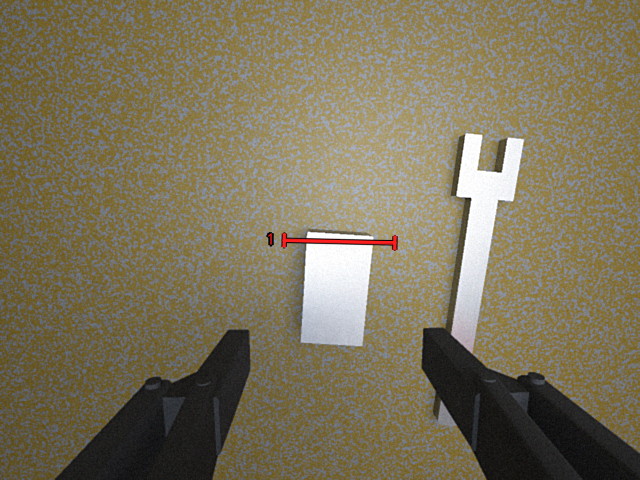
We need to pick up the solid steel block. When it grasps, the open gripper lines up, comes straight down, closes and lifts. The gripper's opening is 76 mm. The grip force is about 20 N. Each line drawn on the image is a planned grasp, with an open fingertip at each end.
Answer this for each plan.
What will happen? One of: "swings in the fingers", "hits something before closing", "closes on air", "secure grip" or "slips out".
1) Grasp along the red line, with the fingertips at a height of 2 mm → secure grip
